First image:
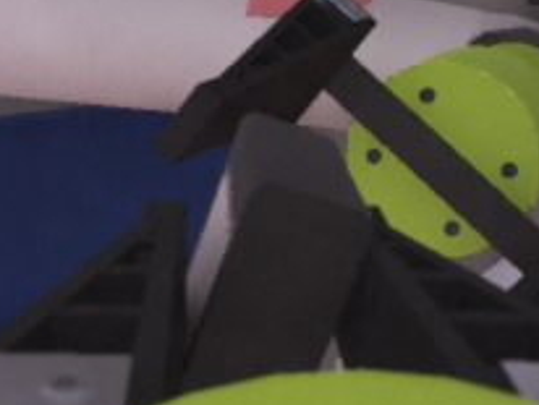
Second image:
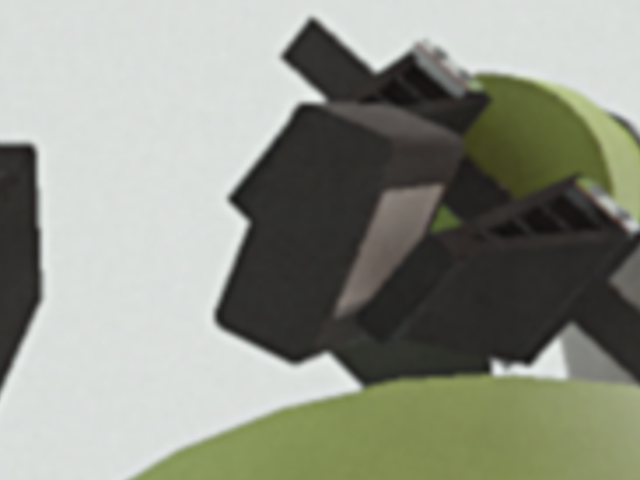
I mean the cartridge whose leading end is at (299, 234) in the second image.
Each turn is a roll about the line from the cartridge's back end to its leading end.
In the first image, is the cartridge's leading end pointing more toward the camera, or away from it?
away
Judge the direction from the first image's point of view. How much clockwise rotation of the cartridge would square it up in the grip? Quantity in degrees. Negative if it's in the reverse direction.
-17.7
